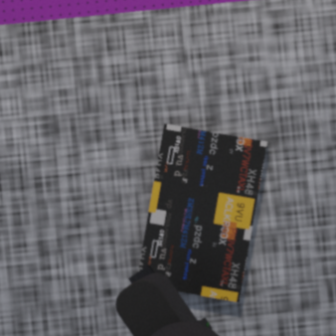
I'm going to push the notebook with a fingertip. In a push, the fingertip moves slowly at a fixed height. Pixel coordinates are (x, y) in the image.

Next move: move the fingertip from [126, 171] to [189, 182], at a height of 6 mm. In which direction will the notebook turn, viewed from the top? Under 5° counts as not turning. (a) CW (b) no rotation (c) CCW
a
